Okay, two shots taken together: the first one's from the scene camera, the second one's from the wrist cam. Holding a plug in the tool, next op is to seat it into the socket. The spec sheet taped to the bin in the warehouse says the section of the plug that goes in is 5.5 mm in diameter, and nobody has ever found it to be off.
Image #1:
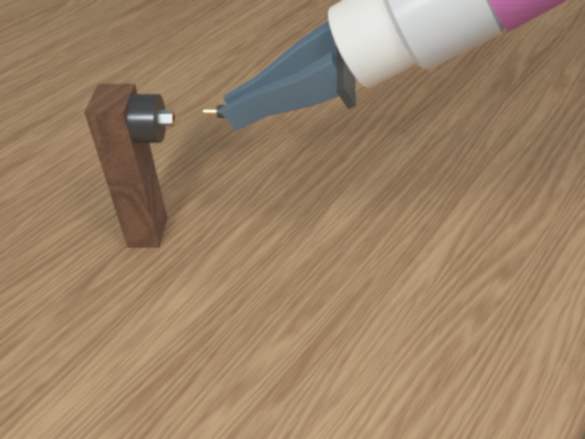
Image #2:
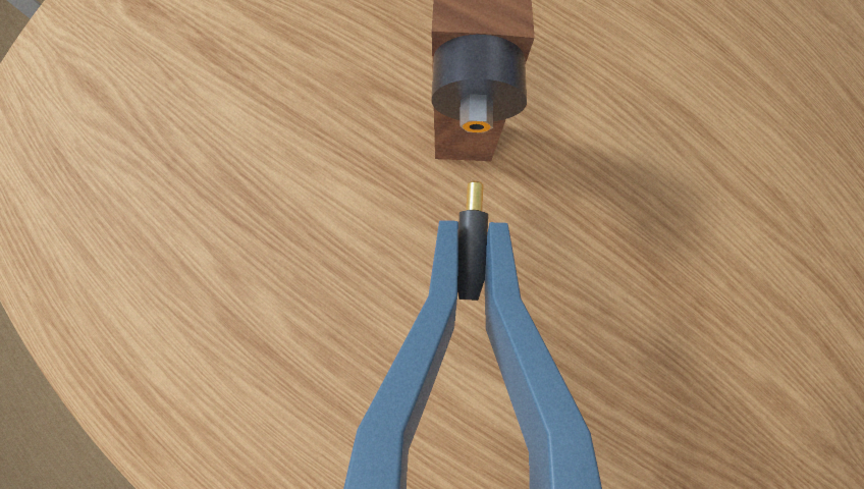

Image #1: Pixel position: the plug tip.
(203, 111)

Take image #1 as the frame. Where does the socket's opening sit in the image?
(173, 118)

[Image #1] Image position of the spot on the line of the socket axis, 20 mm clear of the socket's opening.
(199, 118)

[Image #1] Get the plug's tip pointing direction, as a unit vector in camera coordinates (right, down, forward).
[-1.00, -0.03, 0.08]

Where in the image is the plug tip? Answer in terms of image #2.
(475, 182)

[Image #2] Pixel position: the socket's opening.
(476, 127)

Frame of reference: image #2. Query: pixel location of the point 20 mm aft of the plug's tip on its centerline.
(472, 240)

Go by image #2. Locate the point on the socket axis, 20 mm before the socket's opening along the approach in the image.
(475, 177)

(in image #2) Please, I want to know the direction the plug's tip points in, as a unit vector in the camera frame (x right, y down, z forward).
[0.07, -0.99, 0.15]

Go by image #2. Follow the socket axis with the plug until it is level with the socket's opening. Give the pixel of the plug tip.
(476, 119)

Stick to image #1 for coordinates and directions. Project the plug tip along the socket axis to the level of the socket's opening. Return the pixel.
(172, 111)

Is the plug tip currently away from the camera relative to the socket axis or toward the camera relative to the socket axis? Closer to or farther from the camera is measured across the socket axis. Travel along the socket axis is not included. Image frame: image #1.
toward

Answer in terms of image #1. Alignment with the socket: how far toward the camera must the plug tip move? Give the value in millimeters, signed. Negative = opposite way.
-4.1

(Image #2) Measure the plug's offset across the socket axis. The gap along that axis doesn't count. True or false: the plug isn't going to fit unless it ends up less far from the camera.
False

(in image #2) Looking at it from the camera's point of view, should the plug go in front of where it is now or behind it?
behind
